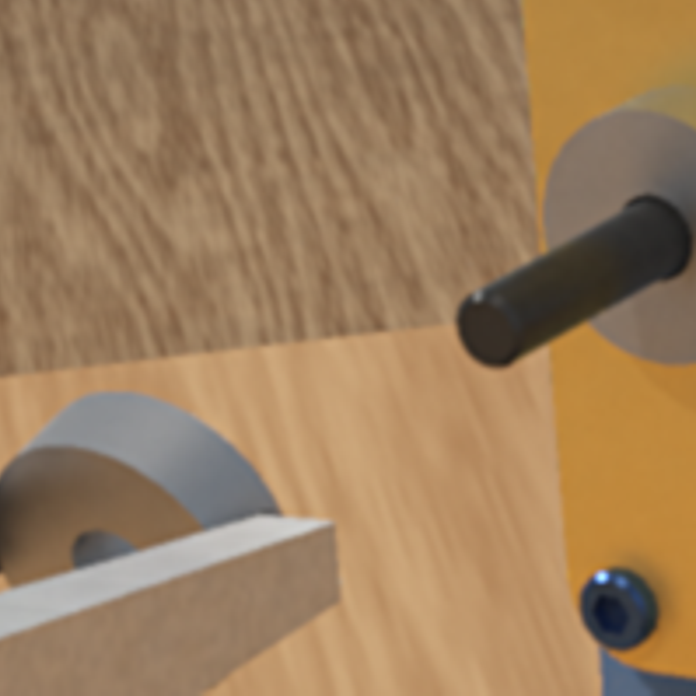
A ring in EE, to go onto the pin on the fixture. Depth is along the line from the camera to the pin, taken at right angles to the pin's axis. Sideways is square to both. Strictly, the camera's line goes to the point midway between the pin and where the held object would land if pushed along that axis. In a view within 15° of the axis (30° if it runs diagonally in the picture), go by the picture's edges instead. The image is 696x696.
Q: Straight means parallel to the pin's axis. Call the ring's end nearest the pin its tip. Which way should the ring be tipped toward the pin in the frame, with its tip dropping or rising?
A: dropping

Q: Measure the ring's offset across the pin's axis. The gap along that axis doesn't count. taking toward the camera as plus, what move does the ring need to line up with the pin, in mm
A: -6.9 mm

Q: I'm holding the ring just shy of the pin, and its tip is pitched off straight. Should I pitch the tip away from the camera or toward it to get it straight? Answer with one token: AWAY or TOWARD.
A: AWAY

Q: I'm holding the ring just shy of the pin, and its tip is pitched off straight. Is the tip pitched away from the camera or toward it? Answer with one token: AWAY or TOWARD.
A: TOWARD

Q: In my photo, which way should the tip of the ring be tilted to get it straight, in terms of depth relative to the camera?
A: Away from the camera
